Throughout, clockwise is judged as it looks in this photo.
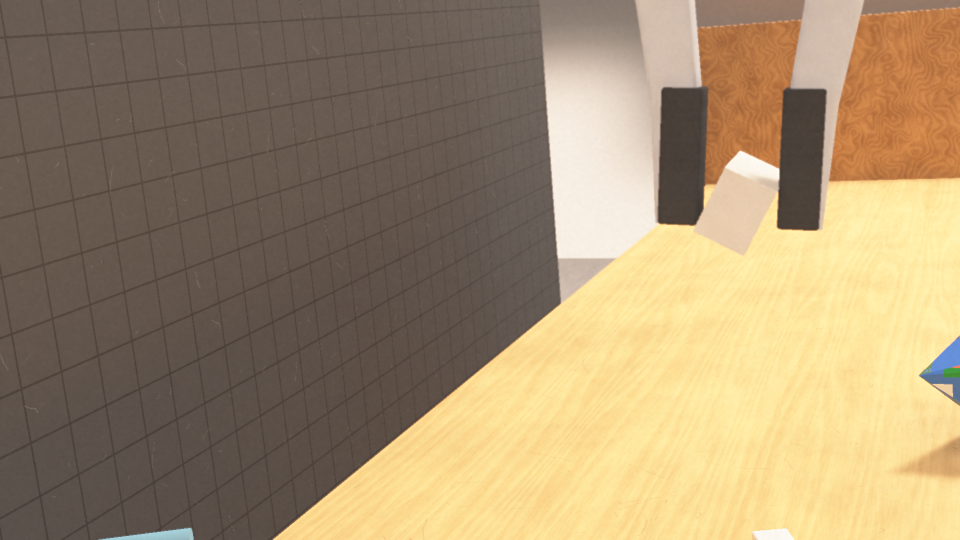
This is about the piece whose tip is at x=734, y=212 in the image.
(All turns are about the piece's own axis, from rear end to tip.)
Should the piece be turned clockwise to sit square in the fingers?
no
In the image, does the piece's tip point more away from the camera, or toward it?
toward
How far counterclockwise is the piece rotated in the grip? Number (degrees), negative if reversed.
-24
